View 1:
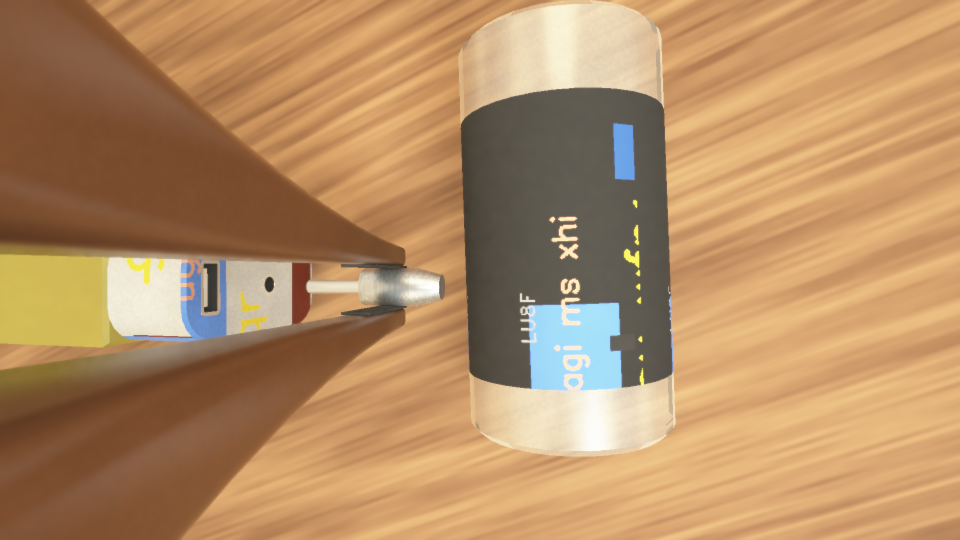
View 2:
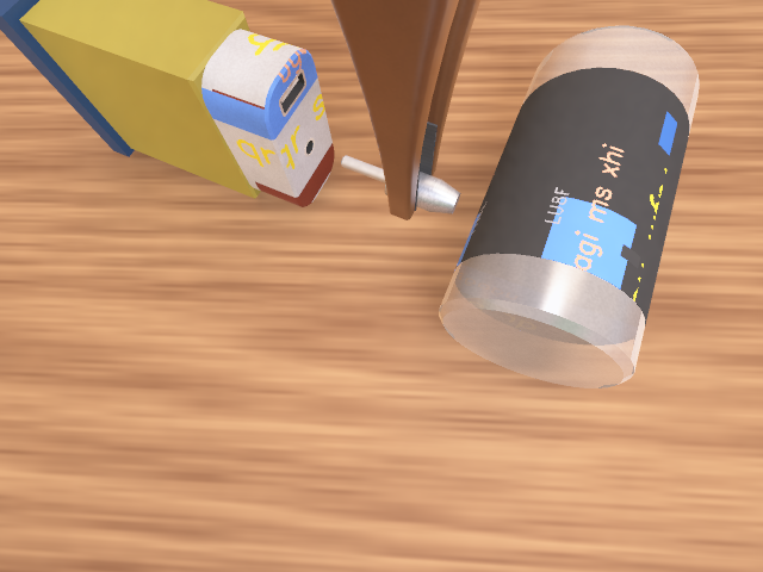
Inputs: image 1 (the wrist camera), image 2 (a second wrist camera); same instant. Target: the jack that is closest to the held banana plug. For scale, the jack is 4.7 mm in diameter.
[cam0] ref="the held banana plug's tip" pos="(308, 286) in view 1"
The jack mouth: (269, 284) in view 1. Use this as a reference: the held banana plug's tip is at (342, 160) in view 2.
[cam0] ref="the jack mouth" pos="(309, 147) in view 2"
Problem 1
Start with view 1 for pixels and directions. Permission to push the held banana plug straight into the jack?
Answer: Yes. It's lined up and straight, so slide it straight in.
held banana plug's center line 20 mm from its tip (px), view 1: (372, 286)
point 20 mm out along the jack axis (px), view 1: (330, 284)
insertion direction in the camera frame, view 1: [-0.98, 0.00, 0.20]
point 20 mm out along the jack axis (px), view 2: (361, 166)
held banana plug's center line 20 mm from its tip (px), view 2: (397, 181)
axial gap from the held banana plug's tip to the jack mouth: 13 mm
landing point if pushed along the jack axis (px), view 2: (308, 147)
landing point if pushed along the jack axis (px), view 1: (268, 286)
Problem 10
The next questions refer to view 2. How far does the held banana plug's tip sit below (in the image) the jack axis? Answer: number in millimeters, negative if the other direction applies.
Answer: 0
